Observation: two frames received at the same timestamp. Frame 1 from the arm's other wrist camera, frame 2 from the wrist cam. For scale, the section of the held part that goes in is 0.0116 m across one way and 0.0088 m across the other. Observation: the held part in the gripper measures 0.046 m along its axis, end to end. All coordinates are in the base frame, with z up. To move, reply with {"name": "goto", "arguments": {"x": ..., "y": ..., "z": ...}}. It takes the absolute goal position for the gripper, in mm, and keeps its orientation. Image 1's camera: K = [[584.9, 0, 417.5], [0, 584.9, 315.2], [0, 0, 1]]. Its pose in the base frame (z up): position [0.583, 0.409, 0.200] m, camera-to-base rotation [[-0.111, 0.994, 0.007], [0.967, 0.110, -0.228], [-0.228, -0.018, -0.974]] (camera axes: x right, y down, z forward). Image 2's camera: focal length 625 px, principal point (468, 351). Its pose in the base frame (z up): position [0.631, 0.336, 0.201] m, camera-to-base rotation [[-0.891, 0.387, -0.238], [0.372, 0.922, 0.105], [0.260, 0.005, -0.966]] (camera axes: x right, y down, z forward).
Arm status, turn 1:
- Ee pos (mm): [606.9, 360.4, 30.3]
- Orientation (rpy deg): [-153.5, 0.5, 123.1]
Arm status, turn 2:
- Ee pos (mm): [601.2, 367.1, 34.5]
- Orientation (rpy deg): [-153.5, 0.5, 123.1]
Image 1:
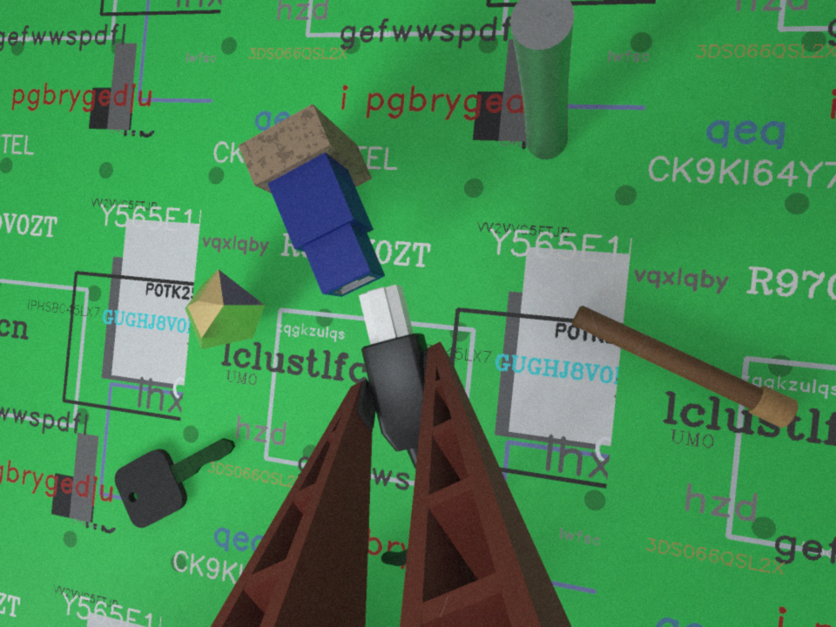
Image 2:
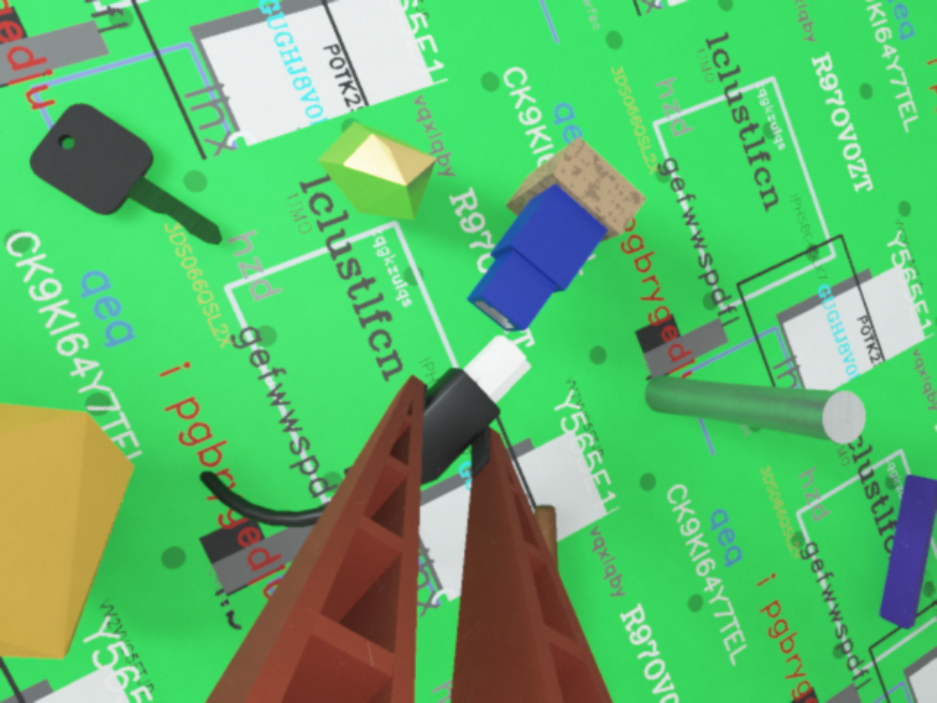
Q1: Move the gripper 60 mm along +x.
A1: {"name": "goto", "arguments": {"x": 661.2, "y": 367.1, "z": 34.5}}
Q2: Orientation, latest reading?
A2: [-153.5, 0.5, 123.1]
